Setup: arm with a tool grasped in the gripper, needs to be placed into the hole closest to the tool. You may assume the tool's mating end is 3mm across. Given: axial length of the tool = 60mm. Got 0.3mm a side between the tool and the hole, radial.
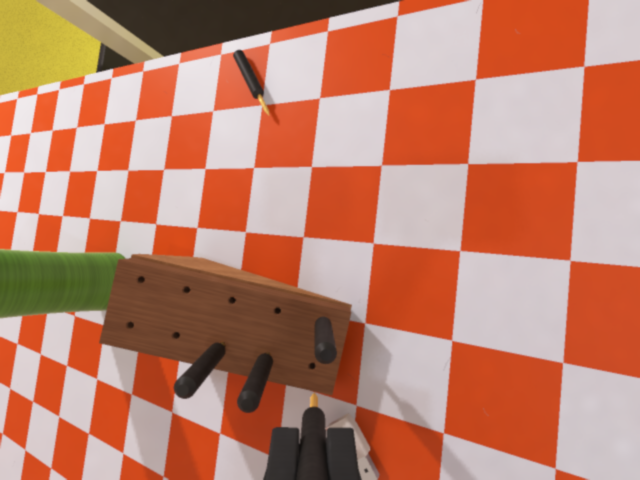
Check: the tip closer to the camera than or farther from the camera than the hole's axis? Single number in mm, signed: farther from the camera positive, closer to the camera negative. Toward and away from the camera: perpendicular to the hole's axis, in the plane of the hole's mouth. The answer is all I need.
-0.7

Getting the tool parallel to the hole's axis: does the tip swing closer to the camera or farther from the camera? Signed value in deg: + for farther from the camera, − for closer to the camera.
-1
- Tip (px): (314, 393)
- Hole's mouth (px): (312, 366)
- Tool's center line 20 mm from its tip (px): (313, 418)
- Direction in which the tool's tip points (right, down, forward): [-0.01, 0.02, 1.00]
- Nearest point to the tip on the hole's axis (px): (311, 394)
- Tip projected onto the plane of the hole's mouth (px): (314, 364)
